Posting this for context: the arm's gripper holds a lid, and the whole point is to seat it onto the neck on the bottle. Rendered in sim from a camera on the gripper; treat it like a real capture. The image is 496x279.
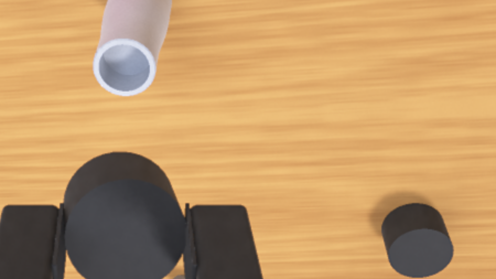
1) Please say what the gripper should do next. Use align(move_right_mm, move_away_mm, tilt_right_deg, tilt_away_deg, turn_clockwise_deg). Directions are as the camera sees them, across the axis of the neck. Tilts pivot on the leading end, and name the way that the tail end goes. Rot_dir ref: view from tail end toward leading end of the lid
align(-7.1, 5.5, -8, 16, 0)
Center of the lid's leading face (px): [119, 204]
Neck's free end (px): [124, 68]
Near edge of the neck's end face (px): [129, 40]
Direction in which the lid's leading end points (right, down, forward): [-0.09, -0.34, 0.94]
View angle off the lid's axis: 23 degrees
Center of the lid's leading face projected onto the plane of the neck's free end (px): [147, 58]
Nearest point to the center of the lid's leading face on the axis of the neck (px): [88, 214]
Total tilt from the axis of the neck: 18 degrees
